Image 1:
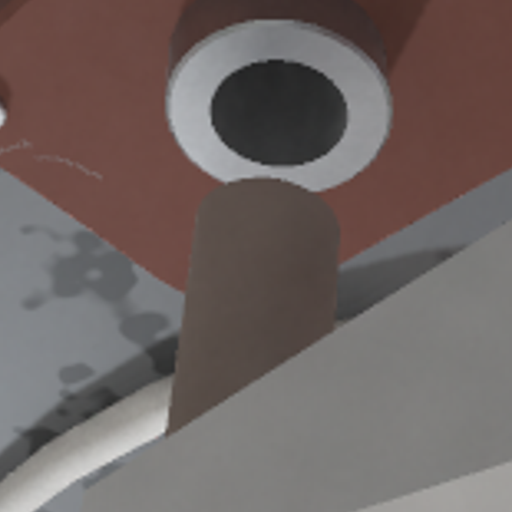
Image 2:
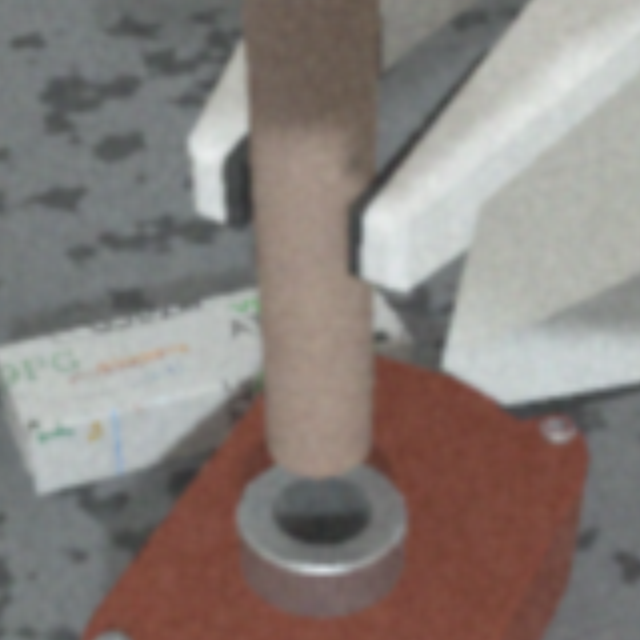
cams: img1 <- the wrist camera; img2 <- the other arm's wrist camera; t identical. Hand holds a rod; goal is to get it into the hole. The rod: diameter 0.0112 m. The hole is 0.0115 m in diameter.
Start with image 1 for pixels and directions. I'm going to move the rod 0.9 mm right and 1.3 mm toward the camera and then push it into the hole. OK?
Not yet. Tilt the rod's tail end 4 deg right and 6 deg toward the camera, pivoting on its tip. Then make that move, and push it straight in.
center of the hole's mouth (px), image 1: [279, 115]
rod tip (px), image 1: [268, 215]
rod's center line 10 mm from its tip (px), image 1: [259, 316]
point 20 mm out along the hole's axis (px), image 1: [281, 284]
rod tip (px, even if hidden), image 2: [319, 445]
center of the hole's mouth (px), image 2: [322, 510]
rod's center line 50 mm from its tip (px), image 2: [311, 43]
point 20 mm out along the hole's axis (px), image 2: [323, 370]
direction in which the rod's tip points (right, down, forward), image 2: [-0.01, 0.61, 0.79]
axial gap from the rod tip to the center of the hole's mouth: 11.2 mm
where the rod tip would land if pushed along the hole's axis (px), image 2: [319, 519]
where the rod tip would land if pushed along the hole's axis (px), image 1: [268, 127]

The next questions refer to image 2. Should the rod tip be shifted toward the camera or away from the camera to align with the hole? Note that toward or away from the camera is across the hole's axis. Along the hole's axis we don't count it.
away

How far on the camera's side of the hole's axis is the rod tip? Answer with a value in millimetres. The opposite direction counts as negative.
1.6
